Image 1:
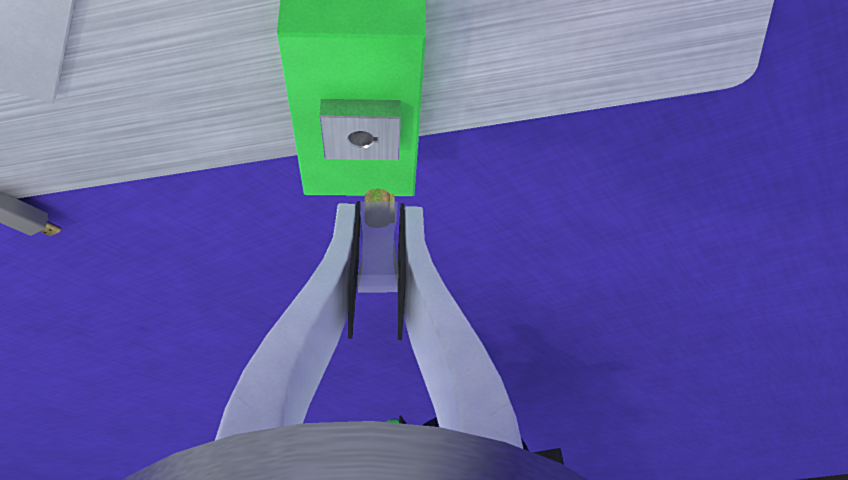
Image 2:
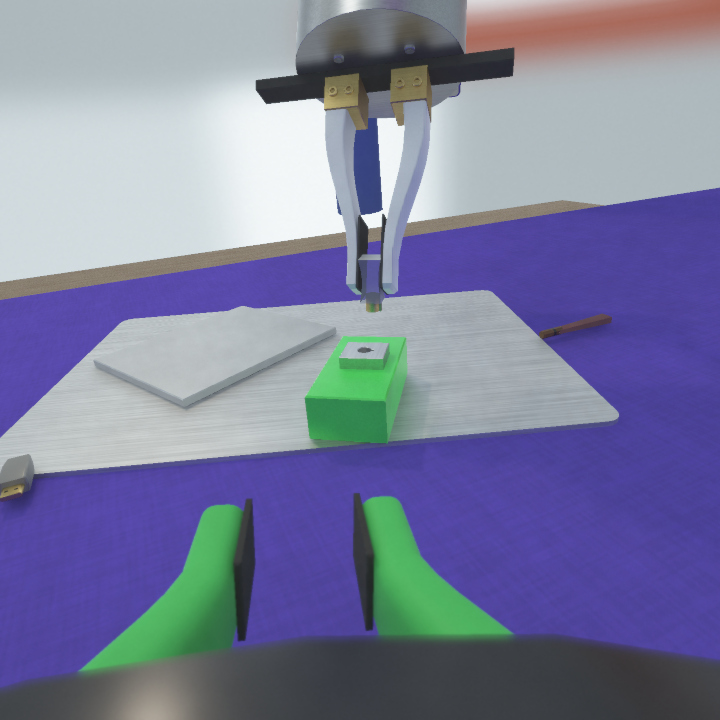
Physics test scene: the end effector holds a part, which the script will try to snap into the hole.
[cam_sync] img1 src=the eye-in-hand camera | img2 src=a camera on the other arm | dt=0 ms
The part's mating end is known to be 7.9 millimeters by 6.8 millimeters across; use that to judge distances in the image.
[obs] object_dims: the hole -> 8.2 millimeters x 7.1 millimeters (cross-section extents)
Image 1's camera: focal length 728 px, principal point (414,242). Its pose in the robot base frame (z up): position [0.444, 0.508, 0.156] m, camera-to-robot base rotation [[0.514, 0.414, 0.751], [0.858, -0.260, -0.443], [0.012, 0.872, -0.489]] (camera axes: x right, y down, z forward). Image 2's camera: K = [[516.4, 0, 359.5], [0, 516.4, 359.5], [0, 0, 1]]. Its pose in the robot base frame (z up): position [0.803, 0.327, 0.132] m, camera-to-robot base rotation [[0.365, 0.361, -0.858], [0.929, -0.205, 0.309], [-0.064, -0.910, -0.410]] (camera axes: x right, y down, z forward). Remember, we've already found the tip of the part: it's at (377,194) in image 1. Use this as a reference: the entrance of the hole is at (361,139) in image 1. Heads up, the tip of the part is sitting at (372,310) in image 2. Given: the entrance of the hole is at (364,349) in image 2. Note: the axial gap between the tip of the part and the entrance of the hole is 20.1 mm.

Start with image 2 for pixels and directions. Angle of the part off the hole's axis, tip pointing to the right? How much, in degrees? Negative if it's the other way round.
-1
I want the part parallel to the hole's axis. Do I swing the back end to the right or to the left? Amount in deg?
left, 1 deg
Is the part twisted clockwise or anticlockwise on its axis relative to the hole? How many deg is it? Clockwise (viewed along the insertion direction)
clockwise, 1 deg
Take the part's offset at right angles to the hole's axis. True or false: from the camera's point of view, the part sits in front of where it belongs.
False
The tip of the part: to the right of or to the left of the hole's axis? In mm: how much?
right, 5.3 mm
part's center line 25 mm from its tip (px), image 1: (378,278)
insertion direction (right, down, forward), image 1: [-0.01, -0.87, 0.49]
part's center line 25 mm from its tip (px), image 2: (371,259)
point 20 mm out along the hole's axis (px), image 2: (362,312)
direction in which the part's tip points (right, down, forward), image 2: [0.04, 0.91, 0.42]
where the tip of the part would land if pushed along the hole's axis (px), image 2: (375,348)
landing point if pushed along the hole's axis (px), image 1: (378,134)
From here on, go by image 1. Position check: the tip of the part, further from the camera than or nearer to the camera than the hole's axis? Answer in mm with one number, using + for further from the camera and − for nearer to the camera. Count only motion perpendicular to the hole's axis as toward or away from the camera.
-2.5
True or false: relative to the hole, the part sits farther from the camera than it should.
False
